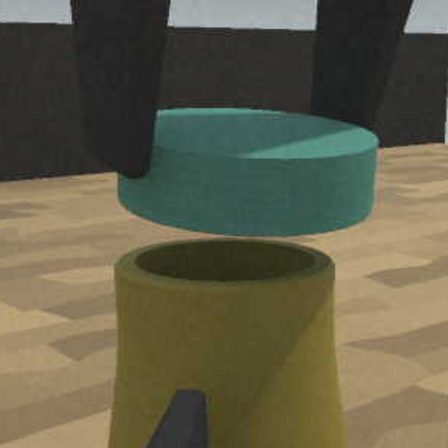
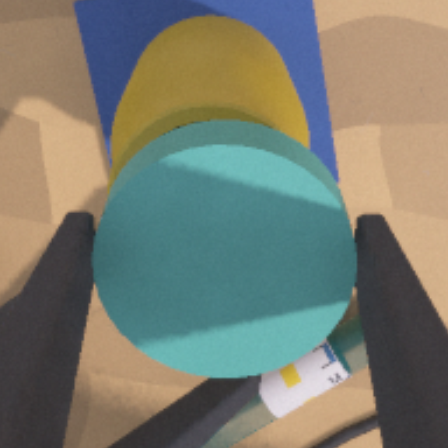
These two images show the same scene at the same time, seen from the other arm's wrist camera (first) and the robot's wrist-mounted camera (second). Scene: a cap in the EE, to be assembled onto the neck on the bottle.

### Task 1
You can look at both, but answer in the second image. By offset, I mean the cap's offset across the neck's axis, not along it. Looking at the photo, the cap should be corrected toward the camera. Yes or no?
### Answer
Yes

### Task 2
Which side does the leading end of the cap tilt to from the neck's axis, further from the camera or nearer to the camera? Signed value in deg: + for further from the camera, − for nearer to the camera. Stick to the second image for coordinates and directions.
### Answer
-5

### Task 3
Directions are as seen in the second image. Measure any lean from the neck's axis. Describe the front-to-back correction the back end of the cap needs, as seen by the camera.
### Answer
Leaning toward the camera

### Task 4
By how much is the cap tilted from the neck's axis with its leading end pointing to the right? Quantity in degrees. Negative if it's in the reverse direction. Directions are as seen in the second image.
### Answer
1
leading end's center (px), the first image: (246, 200)
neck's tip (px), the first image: (225, 259)
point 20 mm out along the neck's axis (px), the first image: (223, 134)
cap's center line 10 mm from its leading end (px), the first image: (248, 138)
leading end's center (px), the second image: (225, 235)
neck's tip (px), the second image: (209, 203)
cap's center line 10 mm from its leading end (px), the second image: (224, 264)
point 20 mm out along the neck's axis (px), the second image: (209, 246)
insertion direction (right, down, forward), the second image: [-0.01, -0.32, 0.95]
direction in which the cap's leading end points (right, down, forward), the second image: [0.02, -0.40, 0.91]
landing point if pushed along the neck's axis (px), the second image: (224, 215)
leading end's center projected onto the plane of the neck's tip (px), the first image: (247, 259)

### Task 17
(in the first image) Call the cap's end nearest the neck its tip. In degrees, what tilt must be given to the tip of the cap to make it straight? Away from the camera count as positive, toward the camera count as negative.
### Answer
-5°
